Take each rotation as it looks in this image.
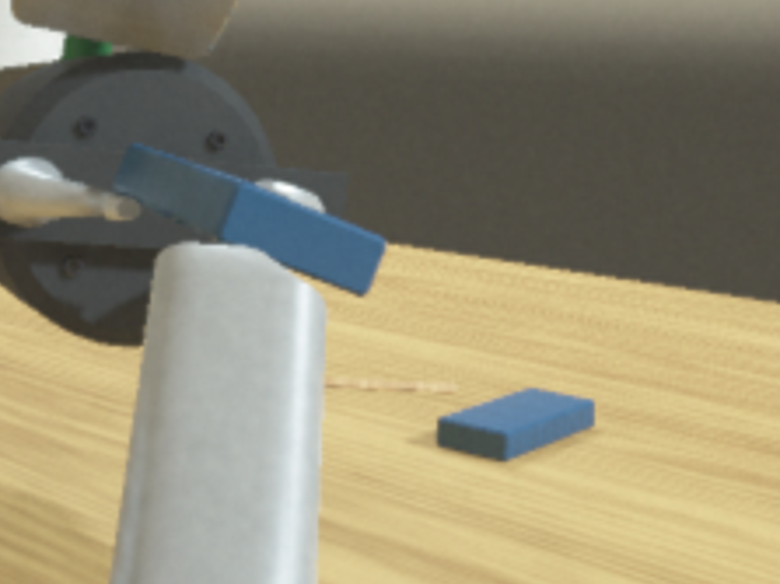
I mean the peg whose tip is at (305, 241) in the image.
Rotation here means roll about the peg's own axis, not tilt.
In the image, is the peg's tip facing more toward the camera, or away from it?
toward
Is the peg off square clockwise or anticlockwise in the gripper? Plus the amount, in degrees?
clockwise, 16°
